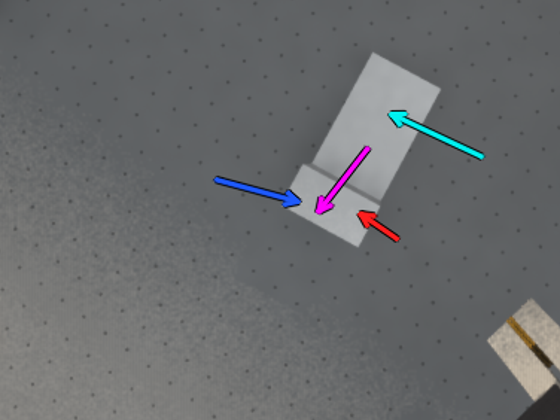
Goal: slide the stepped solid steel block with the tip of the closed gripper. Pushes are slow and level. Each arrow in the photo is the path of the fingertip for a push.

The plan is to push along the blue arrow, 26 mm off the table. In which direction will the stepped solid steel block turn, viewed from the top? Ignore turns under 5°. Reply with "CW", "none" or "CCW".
CCW
